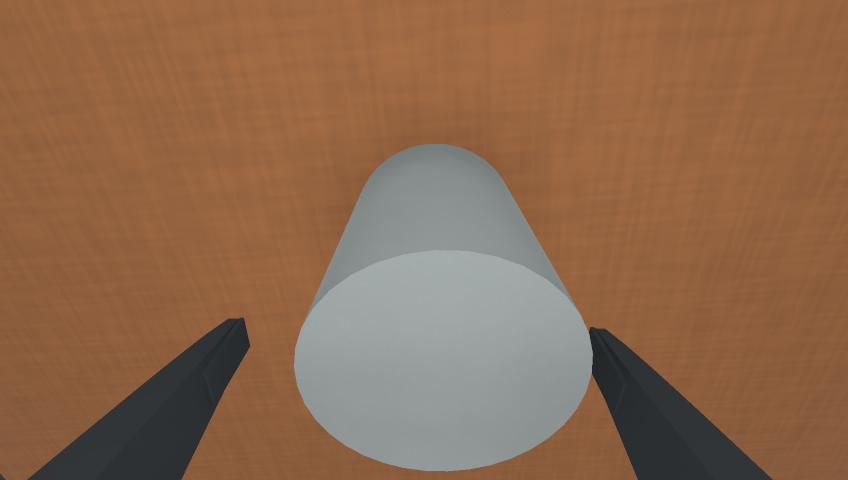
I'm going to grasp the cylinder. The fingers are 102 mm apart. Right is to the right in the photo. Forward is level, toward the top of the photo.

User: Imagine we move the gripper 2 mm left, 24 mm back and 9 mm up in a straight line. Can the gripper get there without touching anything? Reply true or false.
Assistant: true
